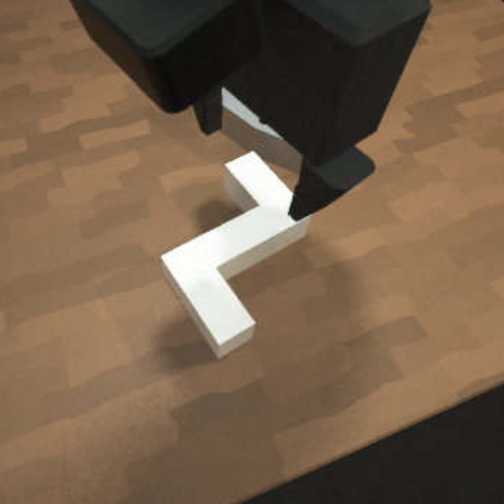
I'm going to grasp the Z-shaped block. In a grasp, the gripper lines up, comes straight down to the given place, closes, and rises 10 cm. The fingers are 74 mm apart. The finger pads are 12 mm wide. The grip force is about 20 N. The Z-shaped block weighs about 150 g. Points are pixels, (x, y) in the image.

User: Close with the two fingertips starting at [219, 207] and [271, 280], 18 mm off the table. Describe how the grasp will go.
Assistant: It's held firmly, and lifts cleanly.
